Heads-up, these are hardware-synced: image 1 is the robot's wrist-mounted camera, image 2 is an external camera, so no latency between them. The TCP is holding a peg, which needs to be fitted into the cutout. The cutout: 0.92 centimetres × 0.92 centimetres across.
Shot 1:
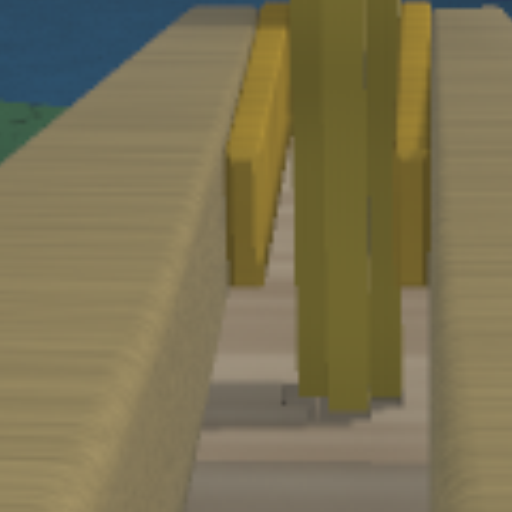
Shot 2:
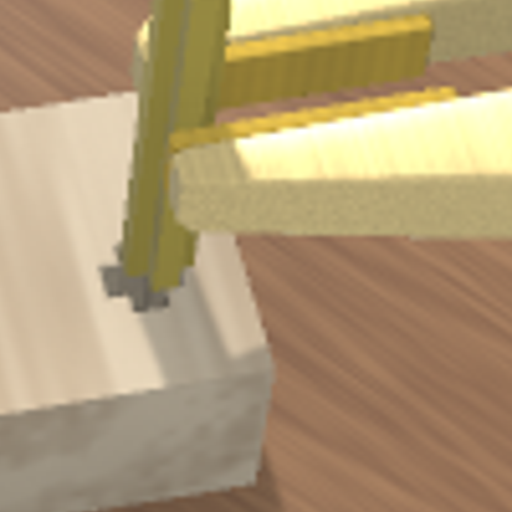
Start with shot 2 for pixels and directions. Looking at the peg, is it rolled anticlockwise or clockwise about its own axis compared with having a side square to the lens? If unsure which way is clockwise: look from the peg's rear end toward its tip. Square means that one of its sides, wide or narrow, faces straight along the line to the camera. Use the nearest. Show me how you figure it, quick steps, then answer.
Across its tip, its midline runs from (122, 267) to (190, 256)
Square to the camera, that would run from (121, 257) to (191, 266)
So it's rolled about 21° anticlockwise
Answer: anticlockwise
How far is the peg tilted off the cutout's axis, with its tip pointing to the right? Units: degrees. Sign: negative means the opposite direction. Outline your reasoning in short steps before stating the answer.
Tip at (156, 261)
30 mm back along its center line: (178, 105)
If it were straight, that would be at (178, 105)
The difference has a component of 0.0 px to the right
At about 9.04 px/mm, that's 0.0 / 9.04 = 0.0 mm
Its rear end leans asin(0.0 / 30) = 0° that way
Answer: 0
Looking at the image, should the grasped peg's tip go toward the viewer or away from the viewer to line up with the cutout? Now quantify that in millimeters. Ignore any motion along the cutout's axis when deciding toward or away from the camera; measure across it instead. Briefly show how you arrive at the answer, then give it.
Shot 2: tip at (156, 261), cutout at (142, 275)
Shot 1: tip at (350, 389), cutout at (341, 392)
Let g be the gap along the axis, d the offset away from shot 2's camera, and s the offset to the right in shot 2
s ≈ 1.4 mm
In shot 2 it looks 1.8 mm out along the axis: 0.58 g + 0.82 d = 1.8
In shot 1 it looks 0.2 mm out along the axis: 0.9 g - 0.17 d - 0.41 s = 0.2
Solving: g = 1.1 mm, d = 1.4 mm
Answer: toward, 1.4 mm
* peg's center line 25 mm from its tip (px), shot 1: (346, 88)
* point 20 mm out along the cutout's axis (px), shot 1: (337, 157)
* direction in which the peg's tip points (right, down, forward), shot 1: [0.00, 0.97, 0.25]
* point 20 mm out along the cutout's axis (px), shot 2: (156, 173)
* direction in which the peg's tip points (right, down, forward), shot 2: [-0.04, 0.50, 0.86]
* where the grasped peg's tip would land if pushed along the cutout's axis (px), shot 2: (155, 267)
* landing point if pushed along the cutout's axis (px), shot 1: (350, 402)
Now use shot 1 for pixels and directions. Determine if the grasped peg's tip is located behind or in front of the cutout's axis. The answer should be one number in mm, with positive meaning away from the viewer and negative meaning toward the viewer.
-1.8
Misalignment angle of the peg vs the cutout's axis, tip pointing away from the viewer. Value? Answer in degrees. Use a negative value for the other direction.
0
